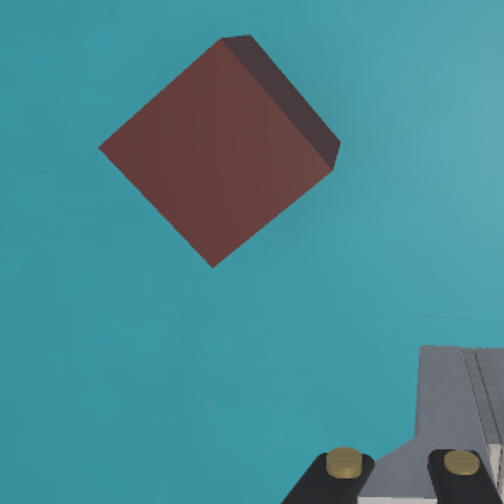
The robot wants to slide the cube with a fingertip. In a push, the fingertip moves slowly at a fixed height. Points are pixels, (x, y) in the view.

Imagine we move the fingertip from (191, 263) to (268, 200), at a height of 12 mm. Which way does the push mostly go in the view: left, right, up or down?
right

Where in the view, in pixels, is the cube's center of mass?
(232, 144)

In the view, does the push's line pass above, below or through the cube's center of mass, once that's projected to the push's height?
Below it

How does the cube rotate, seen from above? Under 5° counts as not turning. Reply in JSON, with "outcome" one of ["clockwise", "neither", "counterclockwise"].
{"outcome": "counterclockwise"}
